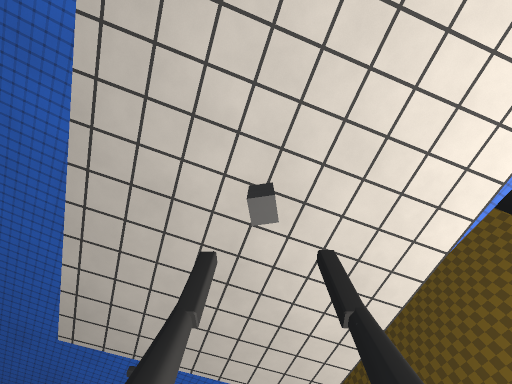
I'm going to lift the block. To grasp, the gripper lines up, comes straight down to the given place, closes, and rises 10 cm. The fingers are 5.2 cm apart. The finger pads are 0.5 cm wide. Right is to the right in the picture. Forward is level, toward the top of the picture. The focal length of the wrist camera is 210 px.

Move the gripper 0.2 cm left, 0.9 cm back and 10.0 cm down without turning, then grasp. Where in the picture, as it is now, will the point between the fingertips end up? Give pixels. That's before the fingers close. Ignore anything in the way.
(261, 200)

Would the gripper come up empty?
No.
